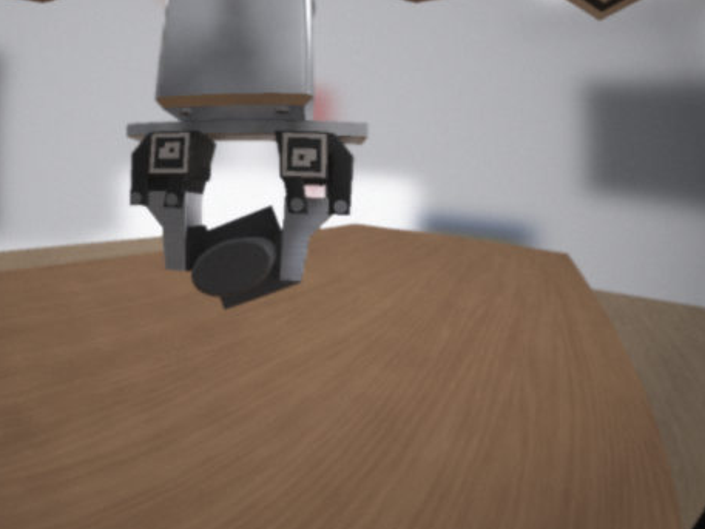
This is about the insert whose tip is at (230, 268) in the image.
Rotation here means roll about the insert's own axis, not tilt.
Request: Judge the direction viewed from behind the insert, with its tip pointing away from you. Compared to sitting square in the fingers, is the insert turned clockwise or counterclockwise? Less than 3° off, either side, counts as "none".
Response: Clockwise
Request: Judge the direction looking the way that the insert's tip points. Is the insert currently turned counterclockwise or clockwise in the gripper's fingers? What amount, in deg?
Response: 24.5° clockwise
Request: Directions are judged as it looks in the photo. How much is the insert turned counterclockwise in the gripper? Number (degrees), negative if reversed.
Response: 24.5
